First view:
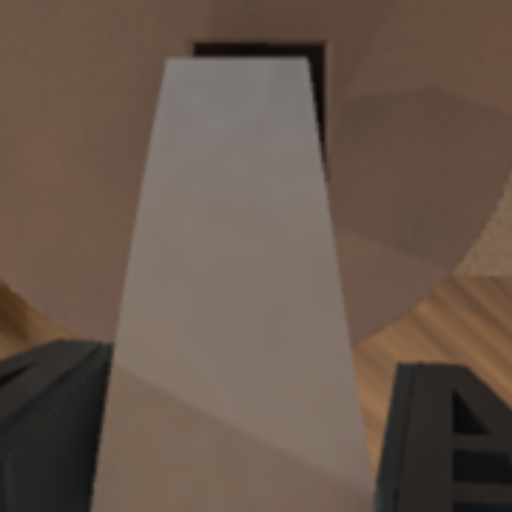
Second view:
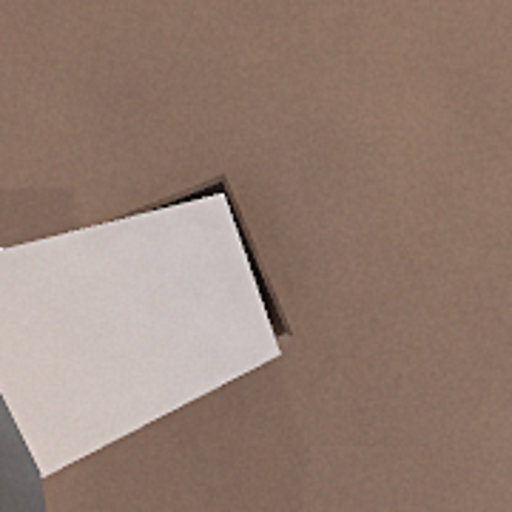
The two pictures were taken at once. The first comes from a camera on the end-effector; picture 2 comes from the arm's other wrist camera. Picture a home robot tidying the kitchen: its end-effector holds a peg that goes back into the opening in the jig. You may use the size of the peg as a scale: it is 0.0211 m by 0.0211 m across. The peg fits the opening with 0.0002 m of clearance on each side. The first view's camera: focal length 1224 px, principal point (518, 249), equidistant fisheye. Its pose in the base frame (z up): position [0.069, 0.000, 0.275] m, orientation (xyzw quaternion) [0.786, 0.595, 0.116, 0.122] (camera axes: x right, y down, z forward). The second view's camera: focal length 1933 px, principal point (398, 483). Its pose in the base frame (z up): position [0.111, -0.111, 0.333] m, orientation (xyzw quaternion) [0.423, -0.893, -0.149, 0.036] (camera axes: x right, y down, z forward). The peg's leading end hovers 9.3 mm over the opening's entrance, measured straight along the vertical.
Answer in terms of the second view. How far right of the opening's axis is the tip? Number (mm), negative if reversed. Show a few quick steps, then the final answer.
Tip at (179, 299), opening at (179, 288)
Gap along the axis ≈ 9.3 mm
Pushed straight in, it lands at (191, 284)
Its miss has a component of 13.0 px right
Scale that way ≈ 7.57 px/mm
Offset = 13.0 / 7.57 = 1.7 mm
Answer: +1.7

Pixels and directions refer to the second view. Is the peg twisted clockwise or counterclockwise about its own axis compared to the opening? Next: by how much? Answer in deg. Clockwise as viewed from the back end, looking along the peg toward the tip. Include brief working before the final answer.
Across its tip, its midline runs from (152, 222) to (207, 374)
Matched to the opening, that would run from (150, 223) to (209, 373)
So it's rolled about 2° clockwise
Answer: 2° clockwise

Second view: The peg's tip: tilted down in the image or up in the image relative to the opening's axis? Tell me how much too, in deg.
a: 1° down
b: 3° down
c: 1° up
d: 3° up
b

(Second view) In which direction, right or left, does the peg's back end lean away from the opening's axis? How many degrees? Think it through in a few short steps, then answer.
Tip at (179, 299)
30 mm back along its center line: (79, 336)
If it were straight, that would be at (134, 354)
The difference has a component of 55.2 px left
At about 8.86 px/mm, that's 55.2 / 8.86 = 6.2 mm
Its back end leans asin(6.2 / 30) = 12° that way, so its tip points right
Answer: 12° left
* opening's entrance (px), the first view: (258, 110)
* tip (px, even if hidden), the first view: (237, 123)
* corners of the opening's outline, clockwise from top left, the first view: (192, 43), (325, 45), (325, 176), (195, 173)
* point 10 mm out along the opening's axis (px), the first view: (247, 125)
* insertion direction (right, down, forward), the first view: [-0.04, -0.33, 0.94]
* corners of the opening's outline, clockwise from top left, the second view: (71, 242), (221, 182), (286, 334), (138, 391)
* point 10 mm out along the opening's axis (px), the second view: (165, 304)
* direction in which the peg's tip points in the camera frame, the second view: [0.27, -0.23, 0.94]
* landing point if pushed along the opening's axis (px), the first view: (247, 109)

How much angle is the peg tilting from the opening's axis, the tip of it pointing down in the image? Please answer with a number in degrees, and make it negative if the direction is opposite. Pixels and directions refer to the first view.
-8

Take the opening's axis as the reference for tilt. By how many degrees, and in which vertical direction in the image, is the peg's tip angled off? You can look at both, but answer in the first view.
8° up
